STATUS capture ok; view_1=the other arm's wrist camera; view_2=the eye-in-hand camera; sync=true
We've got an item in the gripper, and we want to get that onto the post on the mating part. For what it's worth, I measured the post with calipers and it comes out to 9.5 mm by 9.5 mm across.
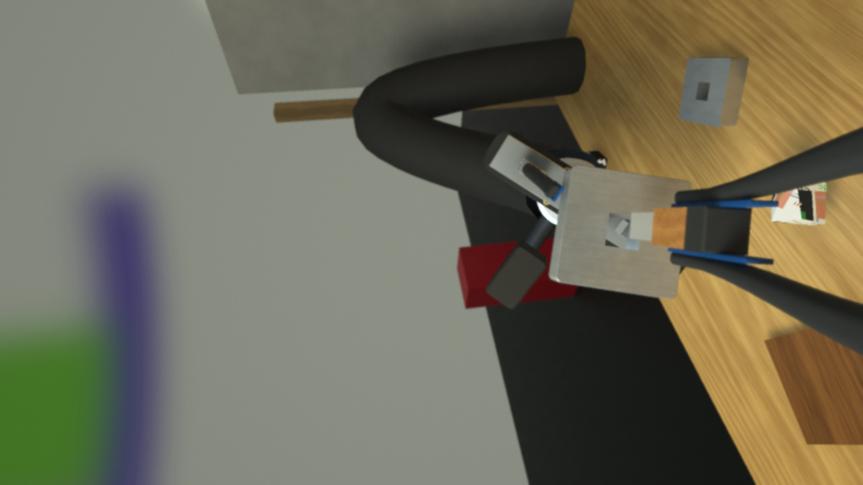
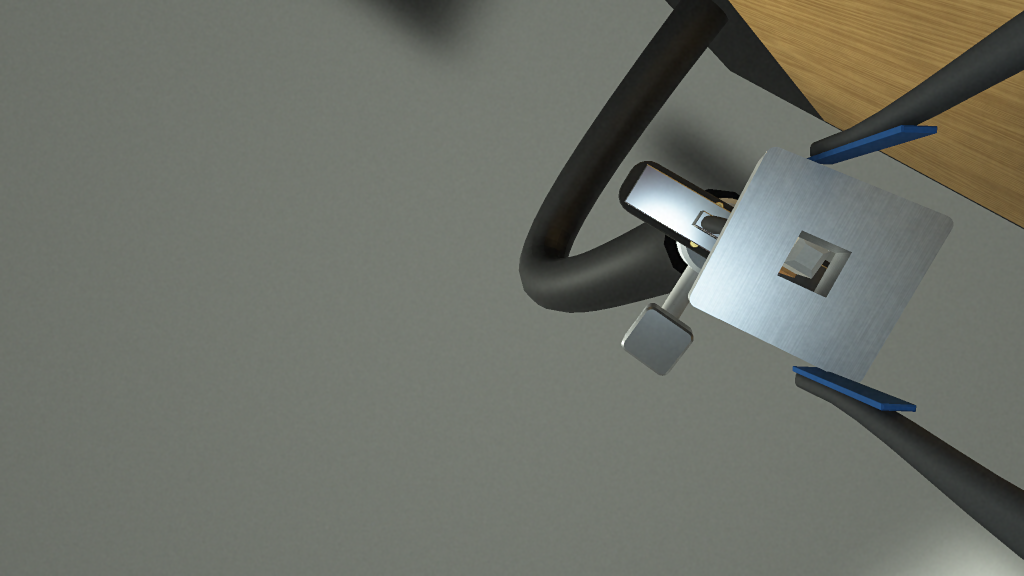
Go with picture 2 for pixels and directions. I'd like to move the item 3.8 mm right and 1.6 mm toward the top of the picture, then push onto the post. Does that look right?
No. Tilt the item's tail end 2° right and 4° toward the bottom of the picture, pivoting on its leading end. Twist it 6° clockwise, as seen from its tail end. Then make that move, and push it straight on.

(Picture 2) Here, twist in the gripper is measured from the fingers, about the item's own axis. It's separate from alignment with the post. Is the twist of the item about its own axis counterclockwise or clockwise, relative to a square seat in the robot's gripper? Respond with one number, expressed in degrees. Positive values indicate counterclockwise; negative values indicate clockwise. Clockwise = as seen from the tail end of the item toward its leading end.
-24

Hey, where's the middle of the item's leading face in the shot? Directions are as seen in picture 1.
(624, 231)

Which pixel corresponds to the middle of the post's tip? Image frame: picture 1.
(641, 226)

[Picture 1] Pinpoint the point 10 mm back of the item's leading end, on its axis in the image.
(615, 232)

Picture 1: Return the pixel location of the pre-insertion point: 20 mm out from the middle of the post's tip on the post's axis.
(620, 225)

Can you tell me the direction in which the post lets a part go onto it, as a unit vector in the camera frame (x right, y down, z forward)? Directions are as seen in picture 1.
[-0.01, 0.05, -1.00]

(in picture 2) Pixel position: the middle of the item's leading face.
(801, 263)

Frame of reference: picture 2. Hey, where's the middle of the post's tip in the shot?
(808, 257)

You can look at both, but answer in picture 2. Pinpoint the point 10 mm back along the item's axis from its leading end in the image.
(810, 263)

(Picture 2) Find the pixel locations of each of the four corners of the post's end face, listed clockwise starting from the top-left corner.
(805, 243), (823, 253), (811, 270), (794, 260)

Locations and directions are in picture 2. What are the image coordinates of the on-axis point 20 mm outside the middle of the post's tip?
(831, 261)

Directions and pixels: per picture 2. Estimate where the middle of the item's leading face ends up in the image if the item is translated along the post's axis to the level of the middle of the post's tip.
(794, 262)

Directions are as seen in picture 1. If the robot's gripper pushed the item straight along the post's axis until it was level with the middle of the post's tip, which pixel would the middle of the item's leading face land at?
(631, 232)
